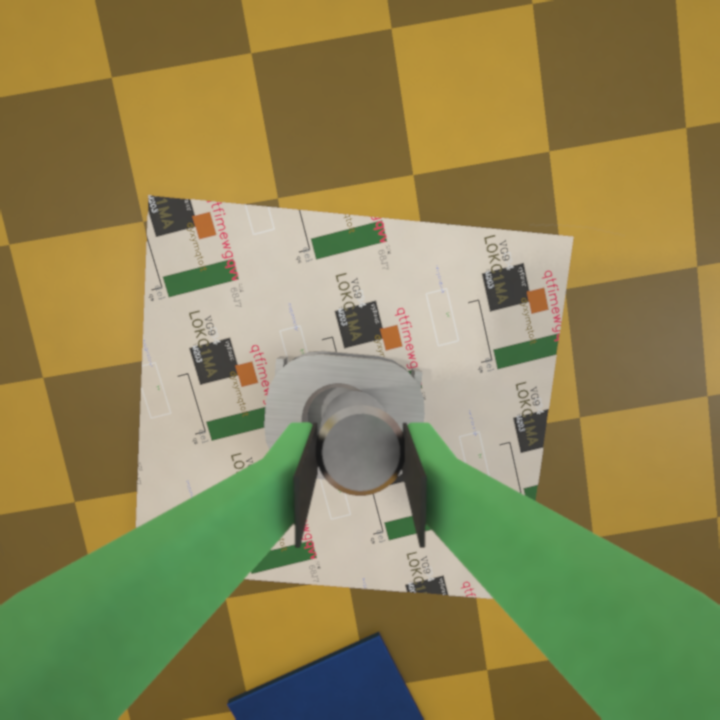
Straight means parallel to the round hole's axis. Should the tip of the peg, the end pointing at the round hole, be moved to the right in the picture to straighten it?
Yes

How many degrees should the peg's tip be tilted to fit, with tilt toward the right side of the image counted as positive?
2°

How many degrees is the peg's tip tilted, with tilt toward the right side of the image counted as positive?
-2°

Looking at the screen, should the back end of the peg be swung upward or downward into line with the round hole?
downward

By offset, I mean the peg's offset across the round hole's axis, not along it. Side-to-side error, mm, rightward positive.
6 mm

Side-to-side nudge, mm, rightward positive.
-6 mm
